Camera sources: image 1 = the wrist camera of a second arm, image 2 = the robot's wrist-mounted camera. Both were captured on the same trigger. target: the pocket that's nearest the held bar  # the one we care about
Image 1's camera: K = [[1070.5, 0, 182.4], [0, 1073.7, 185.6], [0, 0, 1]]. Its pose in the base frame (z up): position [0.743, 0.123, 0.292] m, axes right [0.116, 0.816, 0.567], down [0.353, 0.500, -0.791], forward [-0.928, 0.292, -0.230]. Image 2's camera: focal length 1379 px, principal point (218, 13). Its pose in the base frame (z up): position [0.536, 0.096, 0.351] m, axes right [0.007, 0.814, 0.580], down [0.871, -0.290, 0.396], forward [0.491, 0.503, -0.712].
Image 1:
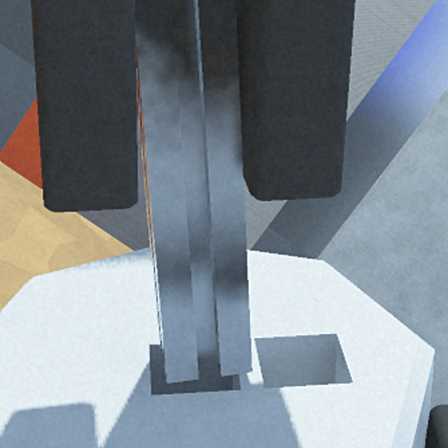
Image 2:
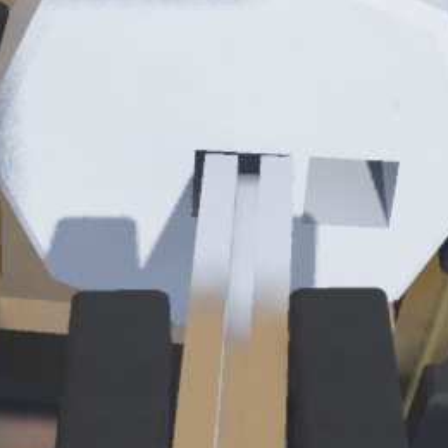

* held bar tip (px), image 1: (203, 352)
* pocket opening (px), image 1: (193, 366)
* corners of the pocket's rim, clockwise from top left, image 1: (148, 344), (232, 339), (241, 389), (151, 395)
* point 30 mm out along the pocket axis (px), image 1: (185, 133)
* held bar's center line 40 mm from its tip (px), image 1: (181, 32)
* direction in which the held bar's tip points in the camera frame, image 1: [0.07, 0.89, 0.45]
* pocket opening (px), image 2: (237, 186)
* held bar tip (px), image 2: (249, 188)
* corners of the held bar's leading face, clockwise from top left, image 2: (205, 154), (293, 156), (292, 222), (207, 219)
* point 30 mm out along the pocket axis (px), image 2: (232, 389)
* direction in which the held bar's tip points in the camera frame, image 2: [0.07, -0.57, 0.82]
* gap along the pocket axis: 1.2 mm
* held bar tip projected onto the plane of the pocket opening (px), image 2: (249, 181)
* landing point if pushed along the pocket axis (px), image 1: (204, 361)
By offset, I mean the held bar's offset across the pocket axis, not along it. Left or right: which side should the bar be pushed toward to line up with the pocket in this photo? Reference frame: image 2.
left
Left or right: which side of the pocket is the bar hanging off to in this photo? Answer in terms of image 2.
right
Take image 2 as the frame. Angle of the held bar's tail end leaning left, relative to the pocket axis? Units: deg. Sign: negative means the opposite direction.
2
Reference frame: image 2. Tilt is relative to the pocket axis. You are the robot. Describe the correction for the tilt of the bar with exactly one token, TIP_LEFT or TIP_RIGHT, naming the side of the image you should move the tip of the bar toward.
TIP_LEFT
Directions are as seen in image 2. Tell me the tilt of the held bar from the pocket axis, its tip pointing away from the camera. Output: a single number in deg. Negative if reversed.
-1
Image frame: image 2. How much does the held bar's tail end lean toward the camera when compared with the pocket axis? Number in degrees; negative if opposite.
-1
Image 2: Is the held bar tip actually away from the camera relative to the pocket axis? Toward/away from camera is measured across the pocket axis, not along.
no
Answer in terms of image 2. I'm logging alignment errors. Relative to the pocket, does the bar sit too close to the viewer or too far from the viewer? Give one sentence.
It sits too close to the viewer.
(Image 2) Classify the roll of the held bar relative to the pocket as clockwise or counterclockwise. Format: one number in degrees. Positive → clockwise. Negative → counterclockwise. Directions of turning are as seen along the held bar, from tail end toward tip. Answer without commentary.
-4
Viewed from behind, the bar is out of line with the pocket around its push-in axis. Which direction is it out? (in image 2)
Counterclockwise
